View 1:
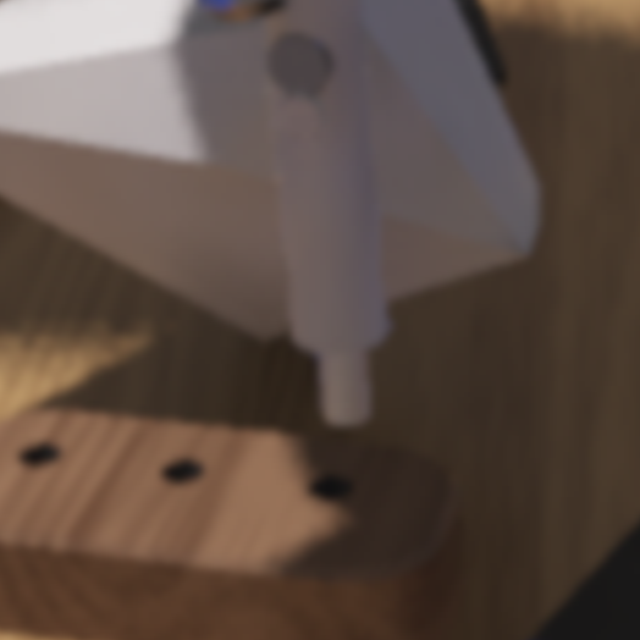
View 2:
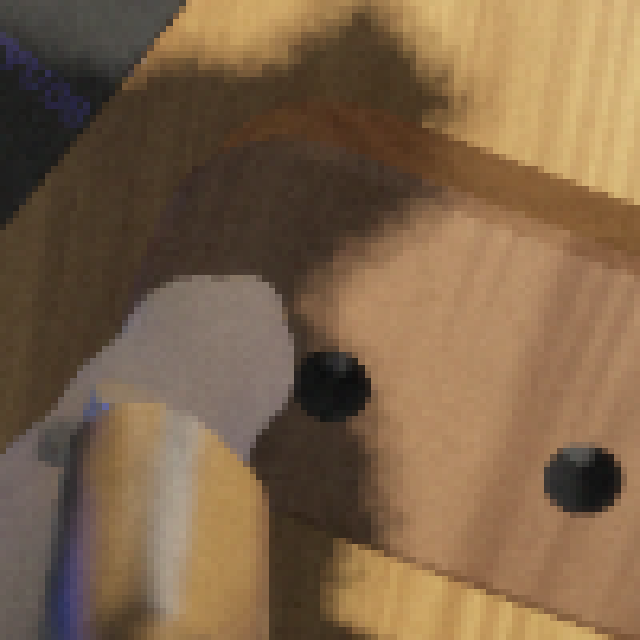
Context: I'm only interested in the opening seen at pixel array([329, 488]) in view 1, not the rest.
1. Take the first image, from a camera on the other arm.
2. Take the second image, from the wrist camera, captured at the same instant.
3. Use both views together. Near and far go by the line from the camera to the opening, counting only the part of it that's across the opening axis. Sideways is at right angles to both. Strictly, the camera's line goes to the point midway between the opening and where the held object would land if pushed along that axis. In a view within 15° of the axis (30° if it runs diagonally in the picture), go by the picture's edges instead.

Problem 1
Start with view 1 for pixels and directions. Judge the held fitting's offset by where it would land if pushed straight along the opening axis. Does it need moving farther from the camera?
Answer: Yes.
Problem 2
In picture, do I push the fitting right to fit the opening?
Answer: No
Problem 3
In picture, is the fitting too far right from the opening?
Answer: Yes
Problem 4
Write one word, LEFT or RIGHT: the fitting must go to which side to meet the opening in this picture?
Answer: LEFT
